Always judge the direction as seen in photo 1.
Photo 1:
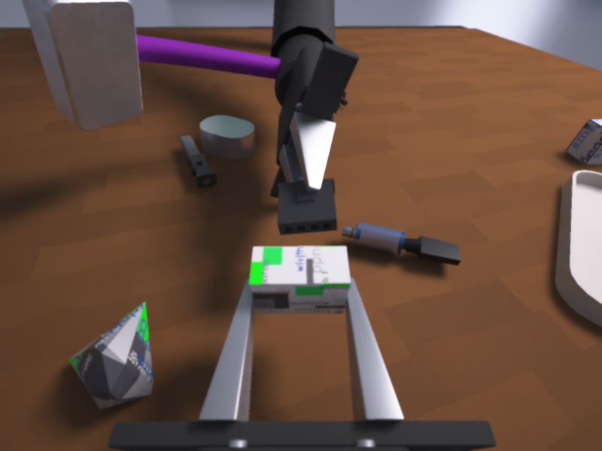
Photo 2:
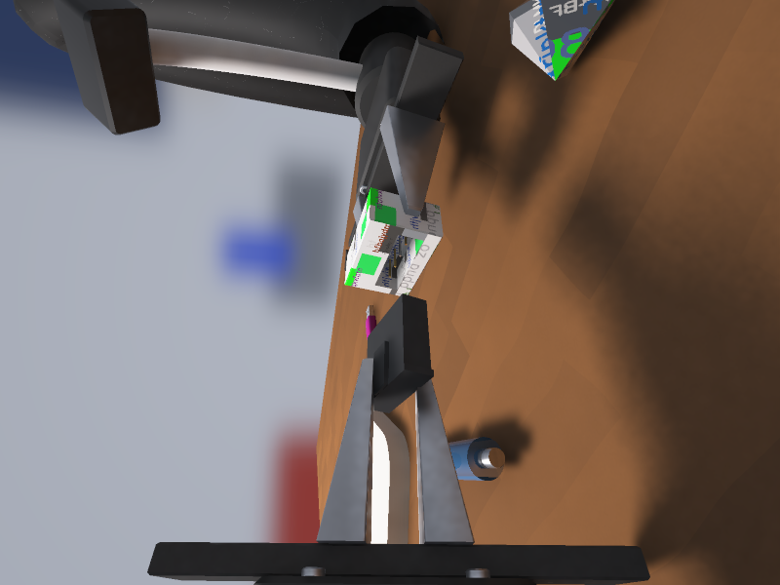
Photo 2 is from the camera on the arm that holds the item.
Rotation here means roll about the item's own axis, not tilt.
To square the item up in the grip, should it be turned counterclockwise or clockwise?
Clockwise
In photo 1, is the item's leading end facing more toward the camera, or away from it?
Toward
